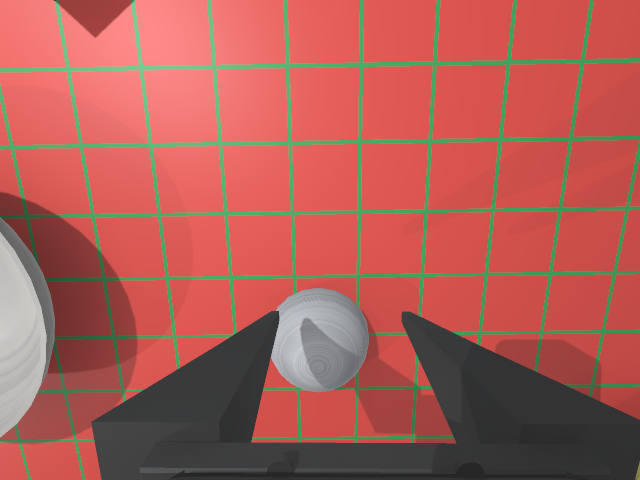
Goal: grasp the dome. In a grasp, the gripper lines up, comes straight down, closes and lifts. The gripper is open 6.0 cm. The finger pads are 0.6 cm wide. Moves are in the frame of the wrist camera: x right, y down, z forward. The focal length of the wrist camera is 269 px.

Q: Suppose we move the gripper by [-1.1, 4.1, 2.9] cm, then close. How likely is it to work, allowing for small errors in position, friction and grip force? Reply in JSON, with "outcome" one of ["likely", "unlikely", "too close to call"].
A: {"outcome": "unlikely"}

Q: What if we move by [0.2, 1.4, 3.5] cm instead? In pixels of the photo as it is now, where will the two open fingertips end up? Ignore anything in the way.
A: [291, 322] and [387, 322]

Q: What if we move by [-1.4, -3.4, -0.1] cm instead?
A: [249, 246] and [373, 246]

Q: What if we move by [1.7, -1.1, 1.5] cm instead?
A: [314, 288] and [424, 288]

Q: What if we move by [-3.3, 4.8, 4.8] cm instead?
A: [240, 367] and [329, 367]
